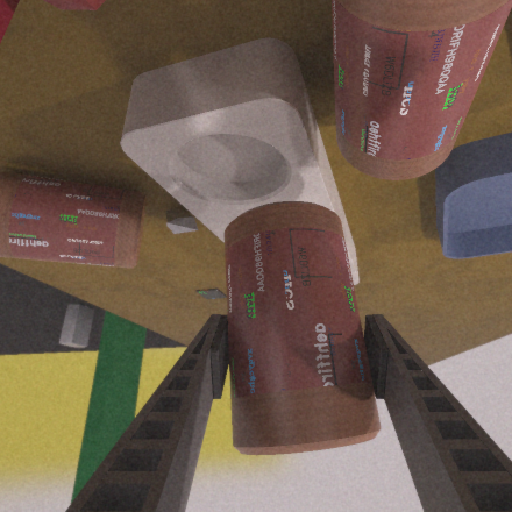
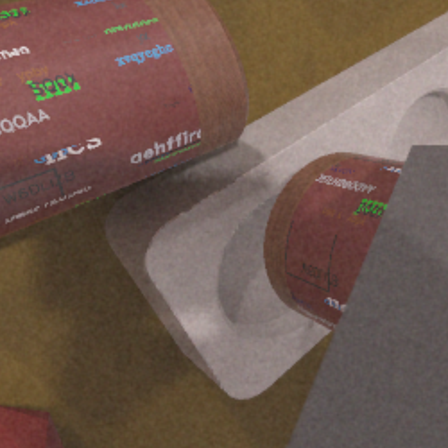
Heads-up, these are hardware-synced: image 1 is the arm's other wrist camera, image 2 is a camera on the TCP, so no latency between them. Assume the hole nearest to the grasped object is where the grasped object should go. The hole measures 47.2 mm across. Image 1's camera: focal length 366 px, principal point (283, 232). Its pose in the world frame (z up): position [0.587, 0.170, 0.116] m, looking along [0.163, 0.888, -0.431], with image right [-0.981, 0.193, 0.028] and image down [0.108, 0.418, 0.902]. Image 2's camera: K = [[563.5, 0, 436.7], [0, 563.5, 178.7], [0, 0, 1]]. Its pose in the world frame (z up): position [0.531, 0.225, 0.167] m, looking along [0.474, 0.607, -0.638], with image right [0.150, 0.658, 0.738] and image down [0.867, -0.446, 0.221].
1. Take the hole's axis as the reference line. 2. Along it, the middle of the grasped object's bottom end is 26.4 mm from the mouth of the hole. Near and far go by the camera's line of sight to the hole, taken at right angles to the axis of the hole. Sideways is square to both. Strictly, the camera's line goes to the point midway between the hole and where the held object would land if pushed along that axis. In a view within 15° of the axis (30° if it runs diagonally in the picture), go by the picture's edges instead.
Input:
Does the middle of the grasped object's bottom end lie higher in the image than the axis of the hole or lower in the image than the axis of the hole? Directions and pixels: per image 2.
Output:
higher

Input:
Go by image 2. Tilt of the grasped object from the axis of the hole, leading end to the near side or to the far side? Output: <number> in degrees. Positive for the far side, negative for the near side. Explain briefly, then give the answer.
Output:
If it were straight, the grasped object would be seen about 43° from end-on
It's seen about 40° from end-on
Its back end leans 43 - 40 = 3° to the near side, so its leading end points to the far side
So: 3

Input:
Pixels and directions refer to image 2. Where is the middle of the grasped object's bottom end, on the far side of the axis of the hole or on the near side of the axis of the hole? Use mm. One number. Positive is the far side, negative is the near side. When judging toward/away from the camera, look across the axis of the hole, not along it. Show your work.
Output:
Image 2: leading end at (333, 233), hole at (292, 266)
Image 1: leading end at (282, 227), hole at (231, 174)
Let g be the gap along the axis, d the offset away from image 2's camera, and s the offset downward in image 2
s ≈ -13.4 mm
In image 2 it looks 4.7 mm out along the axis: 0.65 g + 0.76 d + 0.04 s = 4.7
In image 1 it looks 19.9 mm across the axis (right is positive): -0.56 d - 0.83 s = 19.9
Solving: g = 26.4 mm, d = -15.7 mm
So: -15.7
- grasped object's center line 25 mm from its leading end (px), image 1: (290, 292)
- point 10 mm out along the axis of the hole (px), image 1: (230, 195)
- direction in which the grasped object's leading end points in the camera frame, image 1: [-0.11, -0.90, 0.42]
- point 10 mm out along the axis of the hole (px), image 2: (312, 277)
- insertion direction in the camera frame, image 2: [-0.74, -0.22, 0.64]
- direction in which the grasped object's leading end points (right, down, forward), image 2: [-0.74, -0.14, 0.66]
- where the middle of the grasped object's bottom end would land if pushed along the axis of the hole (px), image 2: (278, 208)
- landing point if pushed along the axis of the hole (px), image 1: (280, 170)
